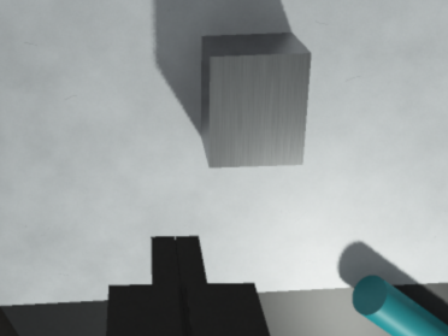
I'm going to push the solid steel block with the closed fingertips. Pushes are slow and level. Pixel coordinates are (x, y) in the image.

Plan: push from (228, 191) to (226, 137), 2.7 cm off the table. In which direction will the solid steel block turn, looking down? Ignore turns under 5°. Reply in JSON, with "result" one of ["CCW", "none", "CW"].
{"result": "CW"}
